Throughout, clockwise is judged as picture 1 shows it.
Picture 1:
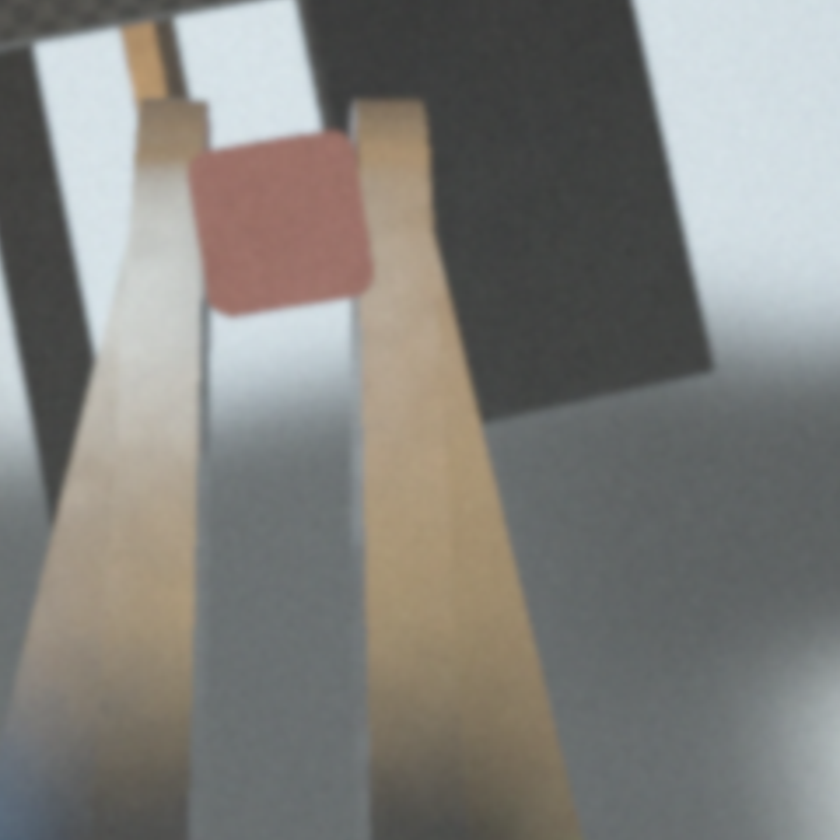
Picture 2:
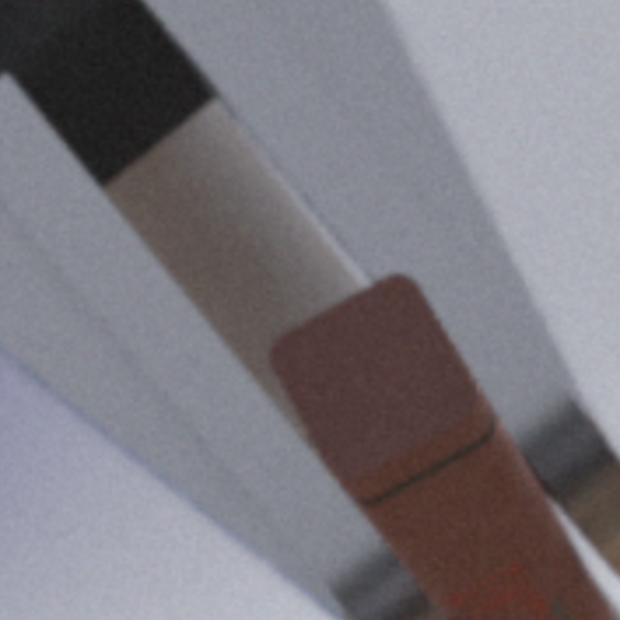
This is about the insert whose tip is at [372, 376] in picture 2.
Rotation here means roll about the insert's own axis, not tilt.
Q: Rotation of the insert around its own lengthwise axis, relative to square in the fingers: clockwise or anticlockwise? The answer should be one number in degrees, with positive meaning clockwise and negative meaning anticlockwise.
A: -9.6
